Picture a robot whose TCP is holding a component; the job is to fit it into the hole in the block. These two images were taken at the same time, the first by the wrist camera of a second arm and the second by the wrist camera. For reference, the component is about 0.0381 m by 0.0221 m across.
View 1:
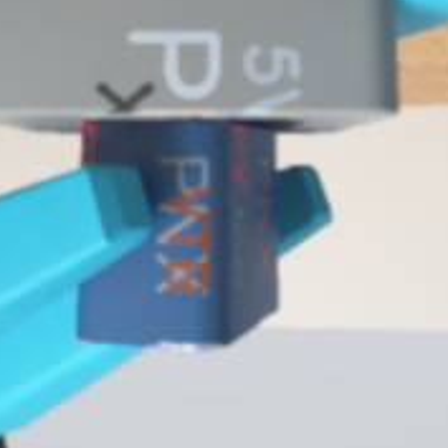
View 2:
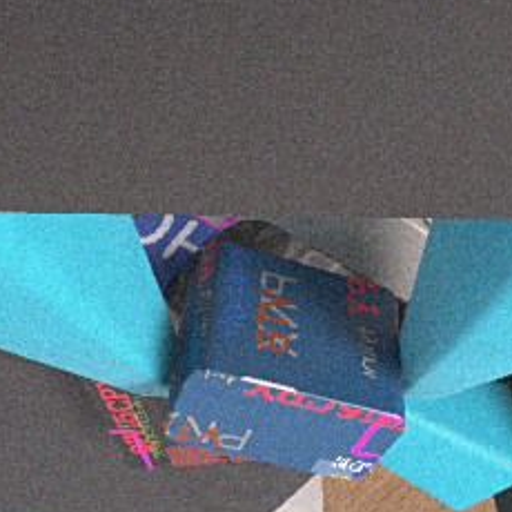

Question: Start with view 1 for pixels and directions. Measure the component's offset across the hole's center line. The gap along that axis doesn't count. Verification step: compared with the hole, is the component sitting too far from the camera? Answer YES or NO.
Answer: YES
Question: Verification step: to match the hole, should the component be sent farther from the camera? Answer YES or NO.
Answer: NO
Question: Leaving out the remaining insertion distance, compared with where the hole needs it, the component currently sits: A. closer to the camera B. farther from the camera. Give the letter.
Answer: B
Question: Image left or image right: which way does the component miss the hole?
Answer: Image left
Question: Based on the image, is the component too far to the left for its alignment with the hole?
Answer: Yes
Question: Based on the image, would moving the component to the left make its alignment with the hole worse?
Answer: Yes
